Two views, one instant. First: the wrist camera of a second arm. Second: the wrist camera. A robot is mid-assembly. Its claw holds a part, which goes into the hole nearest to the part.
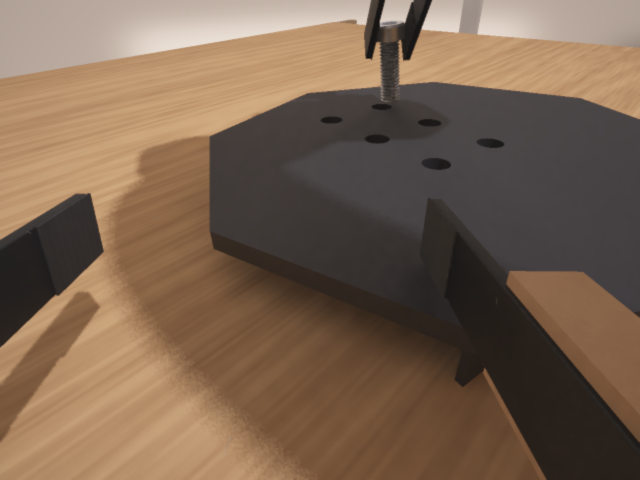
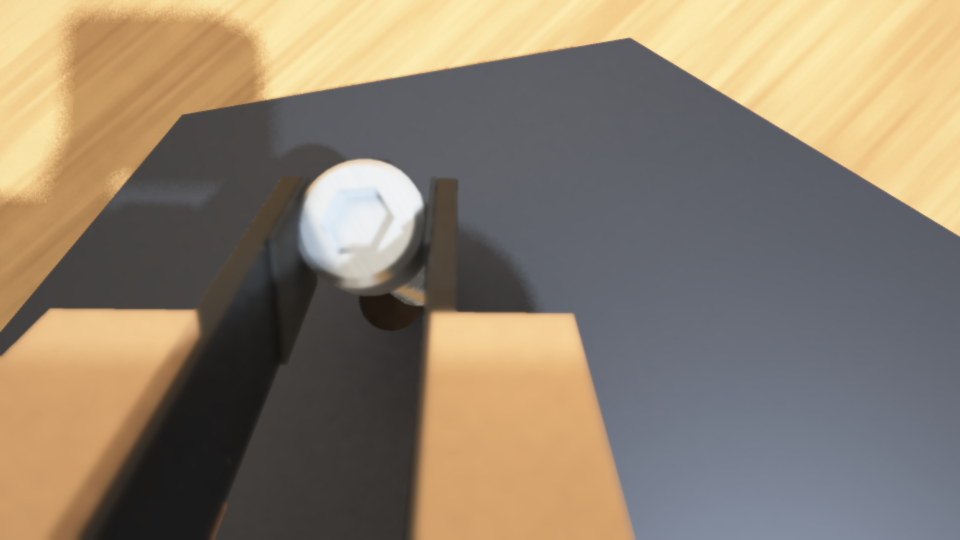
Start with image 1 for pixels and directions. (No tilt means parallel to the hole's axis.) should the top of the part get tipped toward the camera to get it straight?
no

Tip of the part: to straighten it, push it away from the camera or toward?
Toward

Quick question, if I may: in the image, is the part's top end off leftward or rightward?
It is off 5° leftward.

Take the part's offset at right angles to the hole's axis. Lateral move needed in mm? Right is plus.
-5.1 mm

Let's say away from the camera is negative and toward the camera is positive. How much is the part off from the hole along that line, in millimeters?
-4.9 mm

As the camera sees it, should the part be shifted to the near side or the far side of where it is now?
the near side

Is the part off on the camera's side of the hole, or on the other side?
the other side
